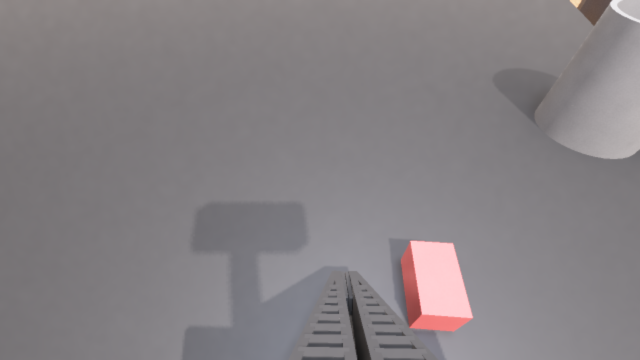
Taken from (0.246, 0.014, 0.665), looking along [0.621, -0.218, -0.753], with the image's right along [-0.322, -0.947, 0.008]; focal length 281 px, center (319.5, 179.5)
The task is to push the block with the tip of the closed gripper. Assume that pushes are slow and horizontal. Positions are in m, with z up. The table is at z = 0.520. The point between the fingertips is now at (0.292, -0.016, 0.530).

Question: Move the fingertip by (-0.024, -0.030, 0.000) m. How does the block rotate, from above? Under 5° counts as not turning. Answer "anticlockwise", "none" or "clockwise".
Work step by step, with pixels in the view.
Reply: The push goes from (344, 279) to (424, 306).
In the view, it goes mostly right.
The center of mass is at (431, 284).
The push's line passes below the center of mass.
Pushing right, below the center of mass, turns it counterclockwise.
Answer: anticlockwise

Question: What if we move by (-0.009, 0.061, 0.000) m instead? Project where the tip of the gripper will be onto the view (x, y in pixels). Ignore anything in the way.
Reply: (217, 343)
